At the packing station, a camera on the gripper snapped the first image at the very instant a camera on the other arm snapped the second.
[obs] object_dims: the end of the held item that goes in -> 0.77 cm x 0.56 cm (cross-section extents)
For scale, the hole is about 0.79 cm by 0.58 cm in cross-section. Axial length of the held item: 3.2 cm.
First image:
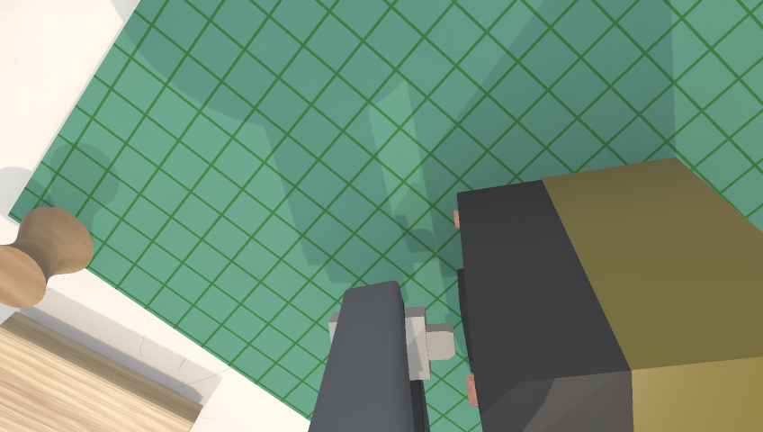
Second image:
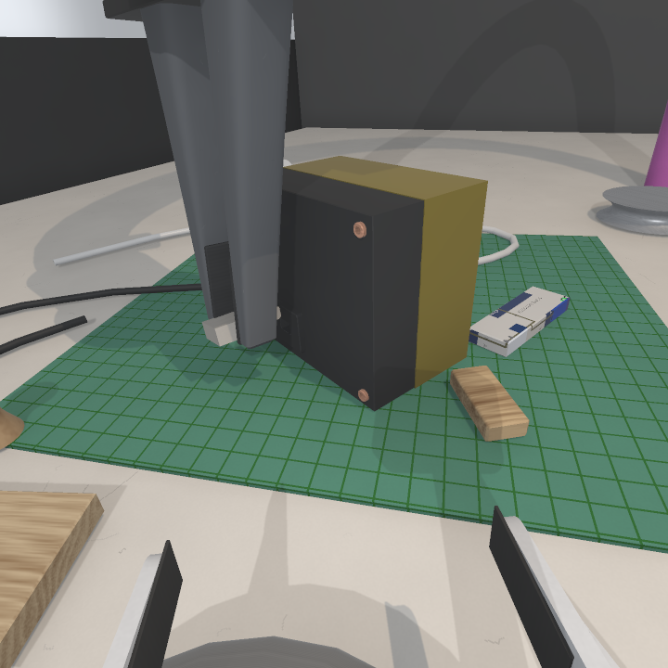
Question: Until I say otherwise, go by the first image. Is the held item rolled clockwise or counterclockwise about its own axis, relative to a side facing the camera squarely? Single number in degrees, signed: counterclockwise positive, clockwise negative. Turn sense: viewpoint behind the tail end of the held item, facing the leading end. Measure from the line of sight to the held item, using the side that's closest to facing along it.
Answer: -23

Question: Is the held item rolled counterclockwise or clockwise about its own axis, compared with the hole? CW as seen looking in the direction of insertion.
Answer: Counterclockwise

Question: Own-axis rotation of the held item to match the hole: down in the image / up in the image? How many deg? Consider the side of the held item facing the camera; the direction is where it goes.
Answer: 14° down

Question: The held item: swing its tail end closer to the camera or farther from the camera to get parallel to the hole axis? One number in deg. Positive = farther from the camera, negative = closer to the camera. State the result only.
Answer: 2

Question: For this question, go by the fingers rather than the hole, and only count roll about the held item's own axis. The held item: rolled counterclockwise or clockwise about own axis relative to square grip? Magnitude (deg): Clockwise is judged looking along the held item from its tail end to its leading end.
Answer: 14° counterclockwise

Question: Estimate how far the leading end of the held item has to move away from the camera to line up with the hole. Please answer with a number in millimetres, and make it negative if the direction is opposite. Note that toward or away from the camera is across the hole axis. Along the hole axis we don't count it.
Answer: 7.6

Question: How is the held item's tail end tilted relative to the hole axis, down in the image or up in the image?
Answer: Up
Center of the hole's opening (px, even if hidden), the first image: (463, 320)
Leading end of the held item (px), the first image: (454, 340)
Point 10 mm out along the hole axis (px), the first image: (427, 324)
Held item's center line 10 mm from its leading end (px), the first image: (415, 342)
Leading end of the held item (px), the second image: (277, 310)
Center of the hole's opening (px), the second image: (285, 326)
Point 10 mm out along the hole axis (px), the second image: (266, 333)
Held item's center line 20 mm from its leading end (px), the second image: (236, 324)
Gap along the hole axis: 2.9 mm
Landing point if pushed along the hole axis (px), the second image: (282, 308)
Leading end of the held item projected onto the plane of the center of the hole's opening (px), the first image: (465, 339)
